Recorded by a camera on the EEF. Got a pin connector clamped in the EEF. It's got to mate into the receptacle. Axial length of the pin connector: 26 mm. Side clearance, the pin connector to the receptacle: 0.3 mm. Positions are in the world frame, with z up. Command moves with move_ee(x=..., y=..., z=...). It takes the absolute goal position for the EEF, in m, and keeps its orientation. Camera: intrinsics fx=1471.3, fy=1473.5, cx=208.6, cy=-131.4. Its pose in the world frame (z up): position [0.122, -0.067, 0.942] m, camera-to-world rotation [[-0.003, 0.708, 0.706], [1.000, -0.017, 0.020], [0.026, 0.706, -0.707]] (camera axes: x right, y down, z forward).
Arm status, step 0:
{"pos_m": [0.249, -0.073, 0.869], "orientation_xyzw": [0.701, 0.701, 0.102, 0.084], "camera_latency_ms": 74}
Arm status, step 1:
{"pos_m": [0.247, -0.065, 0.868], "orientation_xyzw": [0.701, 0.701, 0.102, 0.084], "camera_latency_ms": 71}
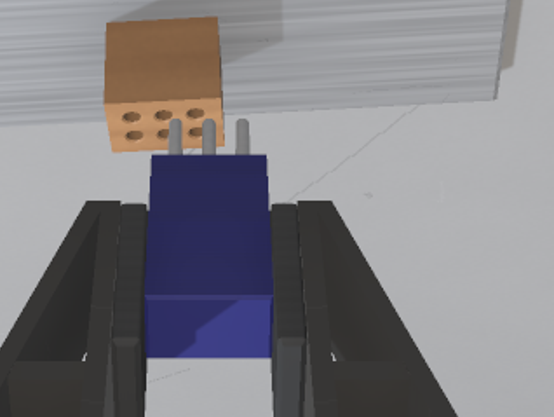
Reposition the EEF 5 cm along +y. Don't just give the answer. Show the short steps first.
Now at [0.247, -0.065, 0.868]
Move by [0.000, 0.050, 0.000]
x: 0.247 + 0.000 = 0.247
y: -0.065 + 0.050 = -0.015
z: 0.868 + 0.000 = 0.868
Final answer: move_ee(x=0.247, y=-0.015, z=0.868)

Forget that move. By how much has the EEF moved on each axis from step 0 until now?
[-0.002, 0.008, -0.001]

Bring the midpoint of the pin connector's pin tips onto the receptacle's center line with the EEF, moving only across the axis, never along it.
move_ee(x=0.252, y=-0.070, z=0.868)
